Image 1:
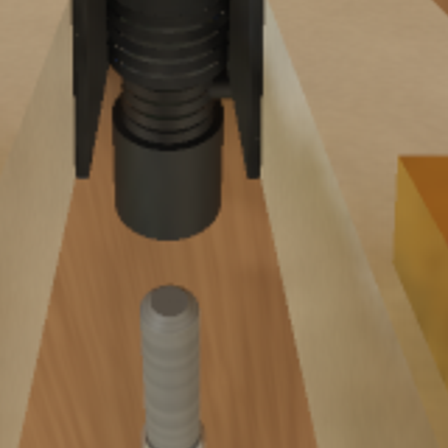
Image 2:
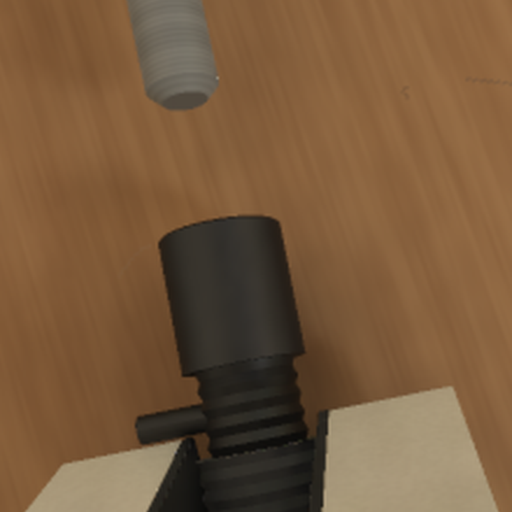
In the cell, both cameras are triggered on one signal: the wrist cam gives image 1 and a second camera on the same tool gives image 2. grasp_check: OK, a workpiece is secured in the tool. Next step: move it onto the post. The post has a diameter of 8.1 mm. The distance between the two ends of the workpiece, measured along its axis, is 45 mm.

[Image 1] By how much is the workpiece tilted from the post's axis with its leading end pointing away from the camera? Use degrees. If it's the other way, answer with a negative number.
0
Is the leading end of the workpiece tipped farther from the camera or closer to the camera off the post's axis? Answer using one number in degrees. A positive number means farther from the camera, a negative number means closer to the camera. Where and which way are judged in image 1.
0
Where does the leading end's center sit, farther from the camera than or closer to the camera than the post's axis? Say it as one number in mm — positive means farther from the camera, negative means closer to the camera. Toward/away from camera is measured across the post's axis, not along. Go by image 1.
4.4
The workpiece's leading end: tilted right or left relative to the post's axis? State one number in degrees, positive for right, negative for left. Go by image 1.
-1
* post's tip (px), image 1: (169, 301)
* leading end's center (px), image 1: (168, 201)
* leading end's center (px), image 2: (219, 232)
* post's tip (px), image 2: (185, 101)
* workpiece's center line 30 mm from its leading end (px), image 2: (269, 496)
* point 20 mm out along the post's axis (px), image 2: (222, 278)
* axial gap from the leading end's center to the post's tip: 14.0 mm
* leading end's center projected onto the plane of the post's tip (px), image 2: (194, 114)
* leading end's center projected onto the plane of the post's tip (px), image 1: (170, 275)
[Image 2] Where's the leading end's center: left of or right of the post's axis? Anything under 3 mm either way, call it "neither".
neither
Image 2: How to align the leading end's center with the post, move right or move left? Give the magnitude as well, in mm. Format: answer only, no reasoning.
left, 0.7 mm
